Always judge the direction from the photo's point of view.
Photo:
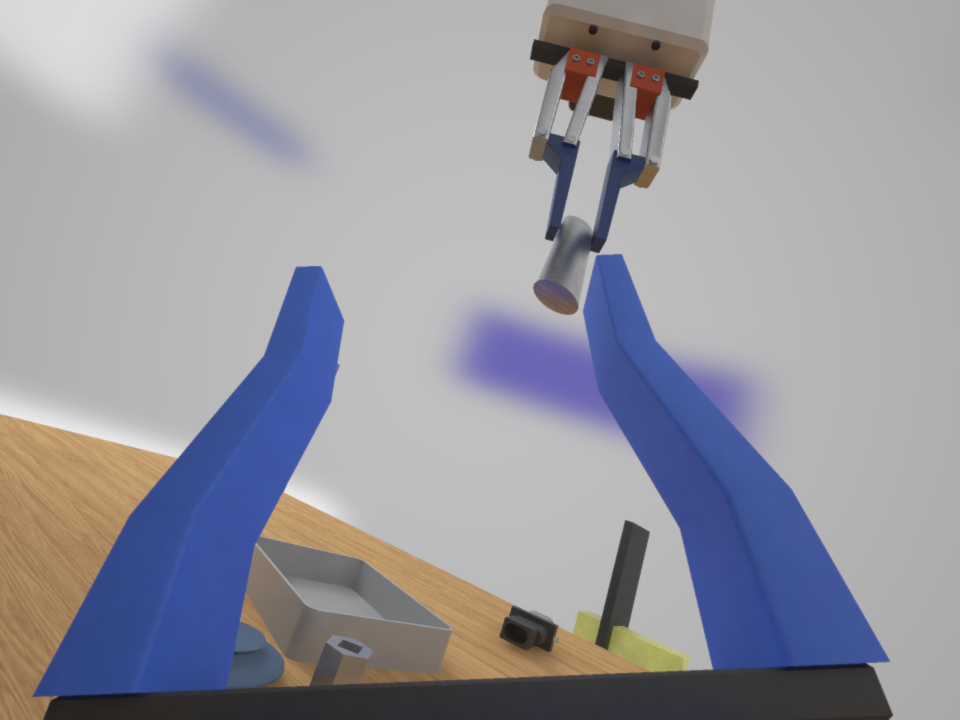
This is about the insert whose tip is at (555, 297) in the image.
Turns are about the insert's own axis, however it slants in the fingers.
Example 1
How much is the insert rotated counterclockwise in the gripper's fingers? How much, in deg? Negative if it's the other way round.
-18

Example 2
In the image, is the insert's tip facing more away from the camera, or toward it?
Toward
